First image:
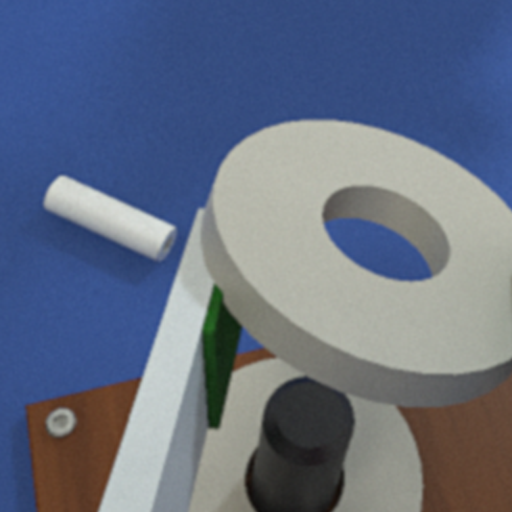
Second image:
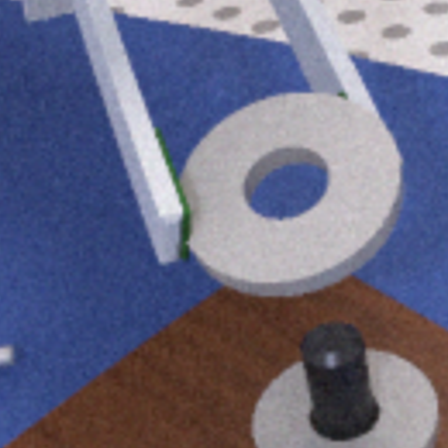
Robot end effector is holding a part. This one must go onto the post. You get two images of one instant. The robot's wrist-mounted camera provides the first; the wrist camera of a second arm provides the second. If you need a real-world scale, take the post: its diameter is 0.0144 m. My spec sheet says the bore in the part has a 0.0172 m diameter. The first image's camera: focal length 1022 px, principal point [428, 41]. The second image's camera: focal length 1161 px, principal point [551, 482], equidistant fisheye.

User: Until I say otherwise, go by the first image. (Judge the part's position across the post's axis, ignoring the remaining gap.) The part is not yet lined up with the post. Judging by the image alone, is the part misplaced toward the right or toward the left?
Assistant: Toward the right

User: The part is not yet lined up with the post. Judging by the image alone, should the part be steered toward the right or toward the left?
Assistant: Toward the left

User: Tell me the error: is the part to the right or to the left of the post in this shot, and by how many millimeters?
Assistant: To the right, 3.1 millimeters

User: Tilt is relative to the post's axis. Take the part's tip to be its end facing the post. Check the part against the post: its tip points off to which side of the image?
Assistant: Left

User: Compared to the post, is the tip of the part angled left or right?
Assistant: Left.

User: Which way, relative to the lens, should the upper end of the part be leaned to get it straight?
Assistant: Toward the lens

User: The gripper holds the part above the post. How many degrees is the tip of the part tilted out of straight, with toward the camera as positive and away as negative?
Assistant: +18°

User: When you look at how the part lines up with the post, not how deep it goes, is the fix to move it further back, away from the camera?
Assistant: No
